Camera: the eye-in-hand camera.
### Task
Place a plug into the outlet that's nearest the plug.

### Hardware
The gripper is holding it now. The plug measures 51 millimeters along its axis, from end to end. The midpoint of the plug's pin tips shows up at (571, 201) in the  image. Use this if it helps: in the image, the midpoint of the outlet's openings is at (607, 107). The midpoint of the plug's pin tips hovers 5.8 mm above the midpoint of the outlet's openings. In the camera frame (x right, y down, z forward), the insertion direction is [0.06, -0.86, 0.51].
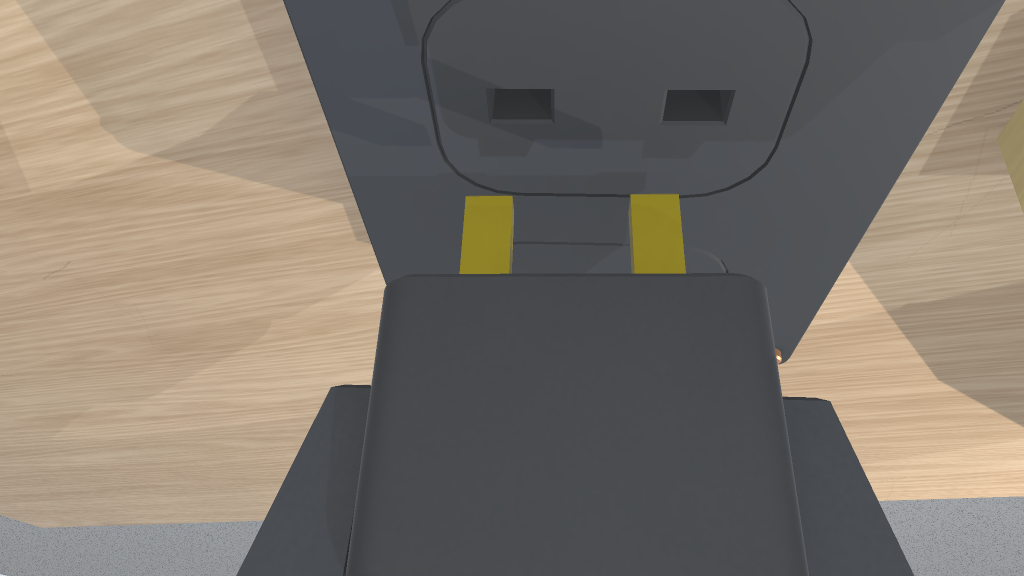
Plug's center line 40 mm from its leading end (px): (572, 496)
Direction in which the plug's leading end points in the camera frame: [0.03, -0.87, 0.49]
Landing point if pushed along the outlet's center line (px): (571, 167)

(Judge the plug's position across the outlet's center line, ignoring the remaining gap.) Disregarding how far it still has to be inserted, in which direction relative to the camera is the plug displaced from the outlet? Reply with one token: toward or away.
away

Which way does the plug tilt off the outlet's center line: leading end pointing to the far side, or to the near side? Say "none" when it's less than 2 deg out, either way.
none

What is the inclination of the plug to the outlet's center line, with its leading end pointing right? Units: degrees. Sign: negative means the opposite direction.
-1.1

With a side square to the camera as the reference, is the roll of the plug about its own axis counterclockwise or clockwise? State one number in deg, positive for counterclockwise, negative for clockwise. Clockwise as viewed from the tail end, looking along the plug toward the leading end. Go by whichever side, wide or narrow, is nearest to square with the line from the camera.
-0.3
